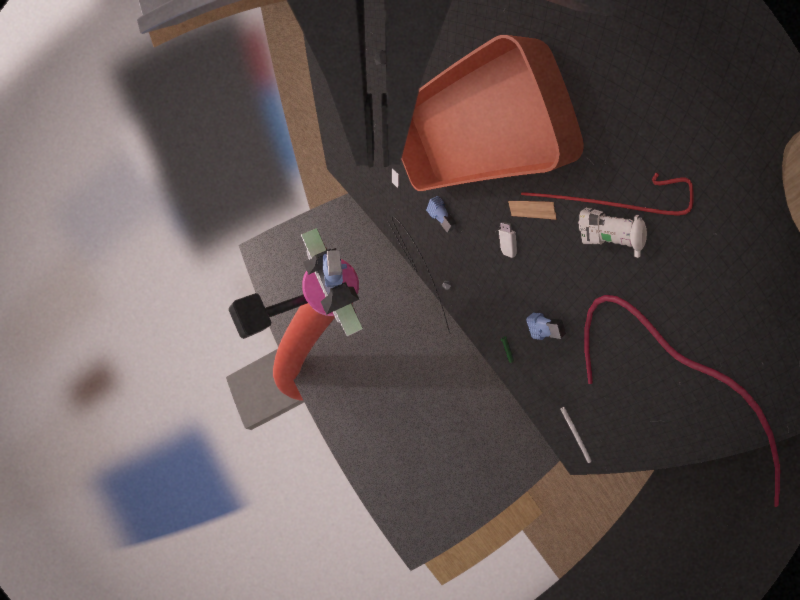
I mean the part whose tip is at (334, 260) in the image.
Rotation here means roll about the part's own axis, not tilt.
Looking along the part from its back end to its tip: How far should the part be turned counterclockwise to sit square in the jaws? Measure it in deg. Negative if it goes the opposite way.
-19
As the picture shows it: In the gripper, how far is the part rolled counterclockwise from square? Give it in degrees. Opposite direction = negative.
-19
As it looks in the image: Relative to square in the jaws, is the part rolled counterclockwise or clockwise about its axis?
clockwise
